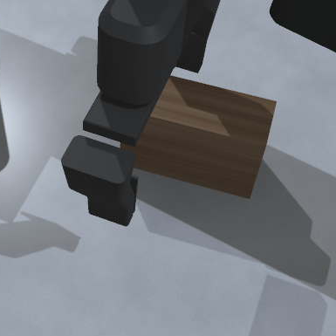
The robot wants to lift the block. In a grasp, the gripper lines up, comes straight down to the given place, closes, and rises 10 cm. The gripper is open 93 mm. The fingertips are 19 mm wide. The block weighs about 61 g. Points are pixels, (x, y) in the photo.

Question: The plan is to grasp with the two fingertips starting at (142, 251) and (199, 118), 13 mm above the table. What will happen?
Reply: It's held firmly, and lifts cleanly.
